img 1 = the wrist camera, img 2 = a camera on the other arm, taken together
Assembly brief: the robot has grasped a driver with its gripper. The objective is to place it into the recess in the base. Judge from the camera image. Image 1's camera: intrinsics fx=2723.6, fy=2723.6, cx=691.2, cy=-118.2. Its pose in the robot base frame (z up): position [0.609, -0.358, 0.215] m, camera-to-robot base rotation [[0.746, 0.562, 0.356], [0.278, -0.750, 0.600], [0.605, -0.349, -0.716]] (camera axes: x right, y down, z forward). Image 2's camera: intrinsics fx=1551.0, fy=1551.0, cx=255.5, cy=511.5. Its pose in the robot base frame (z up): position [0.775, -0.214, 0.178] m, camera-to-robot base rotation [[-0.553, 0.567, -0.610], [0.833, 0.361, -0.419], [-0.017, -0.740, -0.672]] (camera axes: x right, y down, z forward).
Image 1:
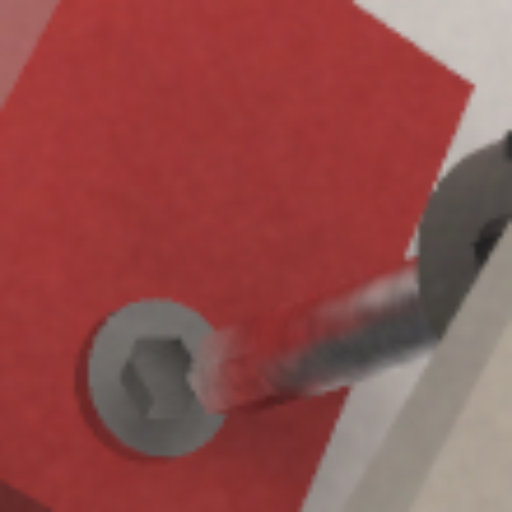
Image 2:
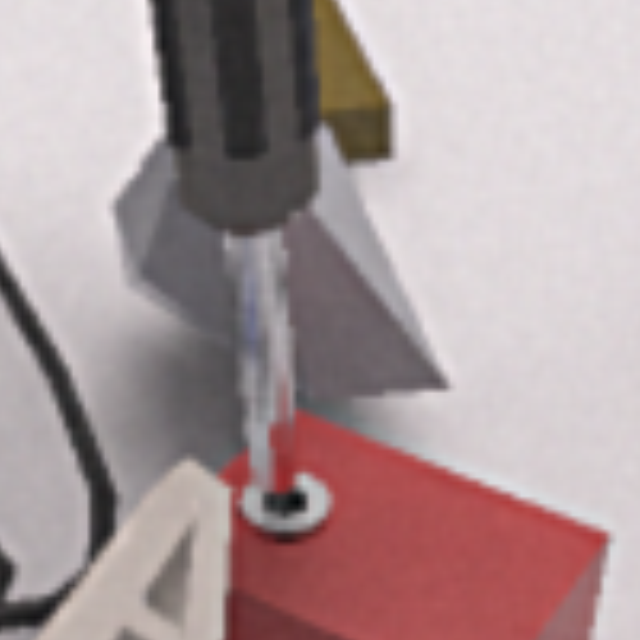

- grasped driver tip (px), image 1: (224, 375)
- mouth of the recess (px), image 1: (161, 377)
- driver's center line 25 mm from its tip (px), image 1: (423, 307)
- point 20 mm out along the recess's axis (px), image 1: (320, 302)
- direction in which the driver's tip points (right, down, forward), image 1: [-0.58, 0.29, 0.76]
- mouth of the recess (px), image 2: (285, 500)
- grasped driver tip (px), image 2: (276, 480)
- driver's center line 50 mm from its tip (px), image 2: (236, 55)
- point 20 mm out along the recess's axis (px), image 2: (284, 360)
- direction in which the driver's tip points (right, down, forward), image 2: [0.08, 0.77, 0.63]
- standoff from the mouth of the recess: 5 mm
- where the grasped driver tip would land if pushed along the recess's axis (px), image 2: (276, 511)
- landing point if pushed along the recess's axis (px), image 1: (189, 391)

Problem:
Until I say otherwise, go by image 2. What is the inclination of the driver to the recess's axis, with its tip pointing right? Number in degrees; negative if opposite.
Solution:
4

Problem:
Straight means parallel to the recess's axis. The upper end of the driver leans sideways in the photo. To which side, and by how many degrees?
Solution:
Left, 4°

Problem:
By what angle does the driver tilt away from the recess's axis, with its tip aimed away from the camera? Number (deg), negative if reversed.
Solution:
-3

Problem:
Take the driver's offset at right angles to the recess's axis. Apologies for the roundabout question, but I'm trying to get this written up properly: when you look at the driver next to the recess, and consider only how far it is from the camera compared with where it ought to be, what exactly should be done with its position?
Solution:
Move it farther from the camera

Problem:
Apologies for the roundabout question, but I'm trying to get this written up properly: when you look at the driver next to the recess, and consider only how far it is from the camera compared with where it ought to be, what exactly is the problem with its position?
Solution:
It's too close to the camera
